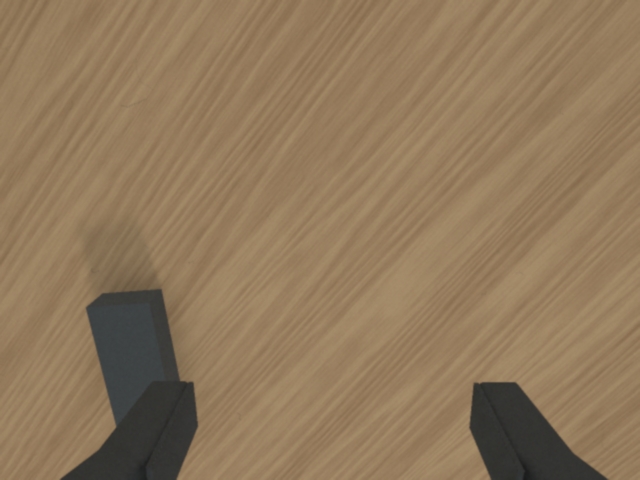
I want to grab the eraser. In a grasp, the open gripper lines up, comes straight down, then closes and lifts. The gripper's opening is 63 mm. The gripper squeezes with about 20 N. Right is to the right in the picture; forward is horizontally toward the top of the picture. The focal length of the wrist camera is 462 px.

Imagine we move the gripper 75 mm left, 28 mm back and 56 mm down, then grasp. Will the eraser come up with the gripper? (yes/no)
yes

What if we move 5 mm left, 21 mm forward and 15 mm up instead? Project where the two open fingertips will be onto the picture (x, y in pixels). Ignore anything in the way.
[139, 358] and [479, 359]

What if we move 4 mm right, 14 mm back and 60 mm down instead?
[256, 334] and [430, 334]

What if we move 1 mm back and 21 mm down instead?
[218, 358] and [448, 359]

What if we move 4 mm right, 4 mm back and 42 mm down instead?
[247, 333] and [445, 333]

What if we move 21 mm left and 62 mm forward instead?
[64, 129] and [391, 125]

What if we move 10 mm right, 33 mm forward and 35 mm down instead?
[256, 228] and [480, 226]
